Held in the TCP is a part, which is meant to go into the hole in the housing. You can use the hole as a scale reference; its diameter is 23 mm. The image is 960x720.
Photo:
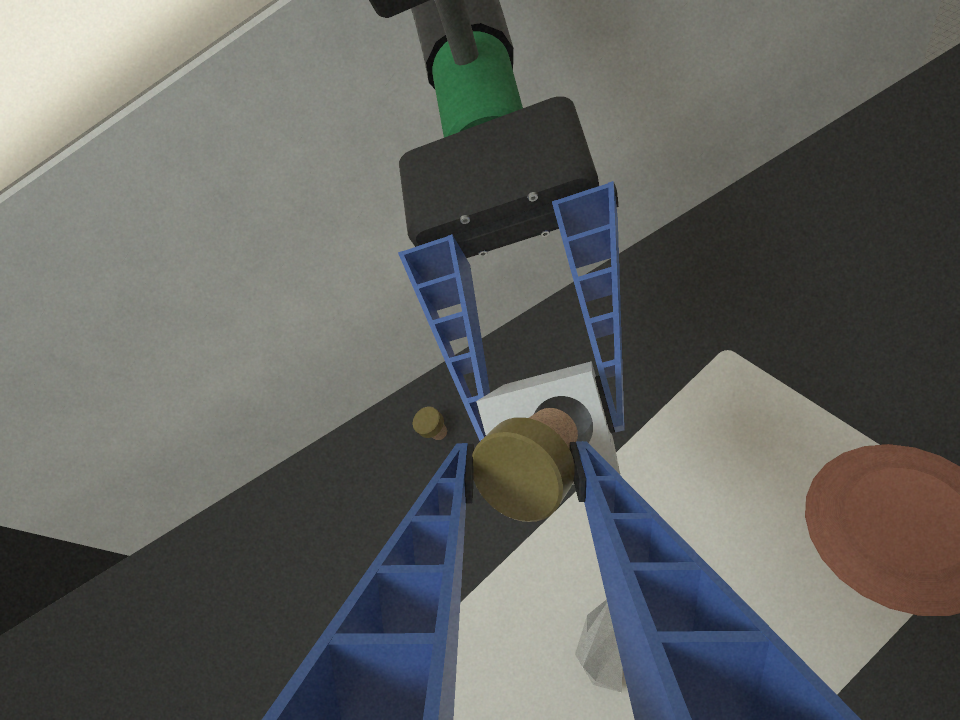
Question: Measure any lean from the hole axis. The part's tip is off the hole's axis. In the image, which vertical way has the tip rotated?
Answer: Up
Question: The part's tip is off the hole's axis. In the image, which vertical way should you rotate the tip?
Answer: Down
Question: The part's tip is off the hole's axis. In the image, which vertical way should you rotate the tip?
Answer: Down
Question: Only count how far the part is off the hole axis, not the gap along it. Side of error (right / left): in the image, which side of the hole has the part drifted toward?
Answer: Left
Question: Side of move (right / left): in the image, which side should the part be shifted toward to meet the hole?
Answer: Right
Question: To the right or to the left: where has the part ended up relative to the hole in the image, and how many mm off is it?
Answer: To the left, 3 mm
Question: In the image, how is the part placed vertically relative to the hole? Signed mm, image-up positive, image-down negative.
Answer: -1 mm
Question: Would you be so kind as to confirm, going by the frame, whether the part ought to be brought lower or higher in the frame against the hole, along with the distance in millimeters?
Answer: Higher, 1 mm
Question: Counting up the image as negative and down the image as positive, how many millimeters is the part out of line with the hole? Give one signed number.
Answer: +1 mm
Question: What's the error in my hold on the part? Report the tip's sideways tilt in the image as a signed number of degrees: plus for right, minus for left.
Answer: 17°
